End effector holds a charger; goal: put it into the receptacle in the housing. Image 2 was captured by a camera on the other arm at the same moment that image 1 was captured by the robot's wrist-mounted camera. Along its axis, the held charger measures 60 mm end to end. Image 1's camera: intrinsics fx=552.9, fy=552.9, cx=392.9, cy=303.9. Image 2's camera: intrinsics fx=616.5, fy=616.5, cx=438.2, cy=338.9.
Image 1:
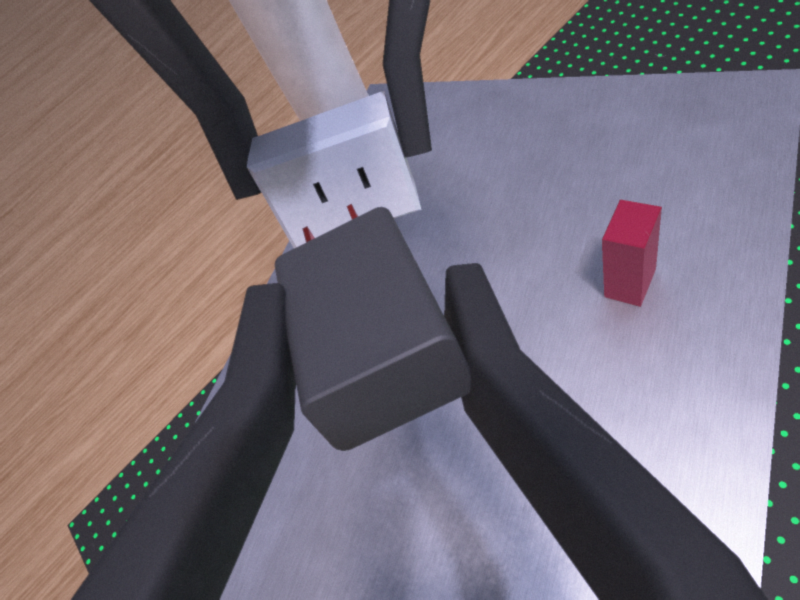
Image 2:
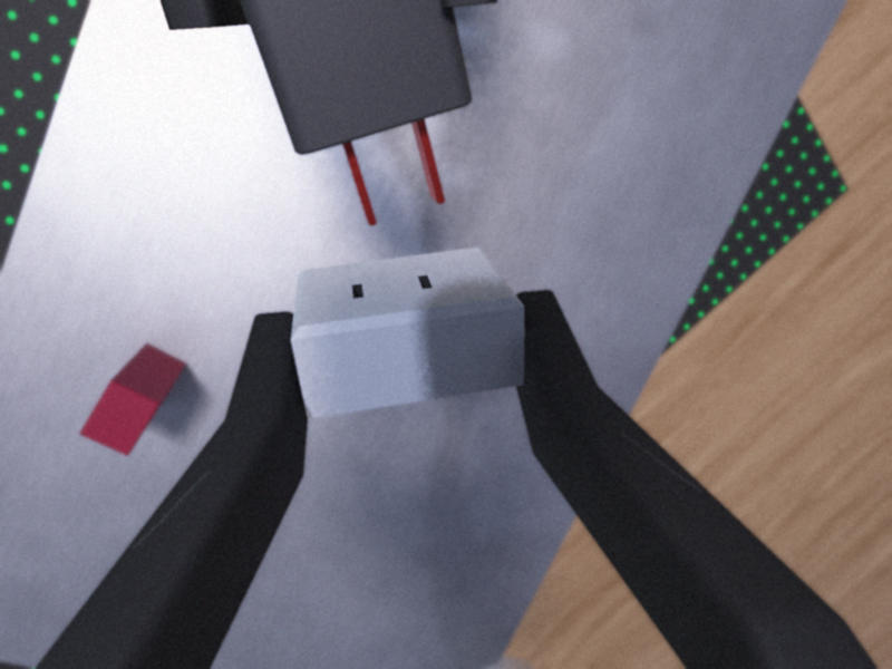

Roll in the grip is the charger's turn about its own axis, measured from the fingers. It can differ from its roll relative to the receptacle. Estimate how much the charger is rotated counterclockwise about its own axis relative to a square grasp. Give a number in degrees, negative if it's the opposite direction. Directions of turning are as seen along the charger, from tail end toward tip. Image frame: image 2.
+18.8
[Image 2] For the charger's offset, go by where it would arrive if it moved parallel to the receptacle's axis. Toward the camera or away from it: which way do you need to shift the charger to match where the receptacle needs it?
Toward
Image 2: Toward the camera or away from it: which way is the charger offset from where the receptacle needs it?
Away
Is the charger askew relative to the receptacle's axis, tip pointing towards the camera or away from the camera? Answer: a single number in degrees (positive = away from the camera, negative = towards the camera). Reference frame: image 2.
+0.9
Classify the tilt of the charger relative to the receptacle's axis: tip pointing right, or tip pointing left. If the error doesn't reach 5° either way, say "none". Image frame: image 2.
Right
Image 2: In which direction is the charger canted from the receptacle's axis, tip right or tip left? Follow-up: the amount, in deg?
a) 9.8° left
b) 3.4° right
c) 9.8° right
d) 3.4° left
c
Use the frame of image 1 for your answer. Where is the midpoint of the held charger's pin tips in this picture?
[331, 224]
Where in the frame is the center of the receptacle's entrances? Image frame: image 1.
[342, 185]
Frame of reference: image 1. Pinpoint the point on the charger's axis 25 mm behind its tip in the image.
[351, 281]
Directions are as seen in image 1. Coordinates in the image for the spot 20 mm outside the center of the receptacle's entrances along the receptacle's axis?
[345, 228]
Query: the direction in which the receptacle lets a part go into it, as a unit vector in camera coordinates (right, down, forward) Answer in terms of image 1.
[-0.10, -0.69, 0.72]
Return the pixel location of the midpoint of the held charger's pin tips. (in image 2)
[405, 210]
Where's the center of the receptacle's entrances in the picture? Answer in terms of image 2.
[391, 286]
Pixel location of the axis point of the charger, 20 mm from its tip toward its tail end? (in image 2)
[372, 96]
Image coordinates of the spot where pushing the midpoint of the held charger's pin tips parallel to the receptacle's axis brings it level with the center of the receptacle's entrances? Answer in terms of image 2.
[412, 279]
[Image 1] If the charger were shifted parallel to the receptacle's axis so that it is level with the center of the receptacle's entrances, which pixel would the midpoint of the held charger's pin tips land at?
[330, 196]
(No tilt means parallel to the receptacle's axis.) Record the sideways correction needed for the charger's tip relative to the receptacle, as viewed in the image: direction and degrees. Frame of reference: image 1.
Right, 9.2°
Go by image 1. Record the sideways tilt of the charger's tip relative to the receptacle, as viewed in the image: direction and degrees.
Left, 9.2°
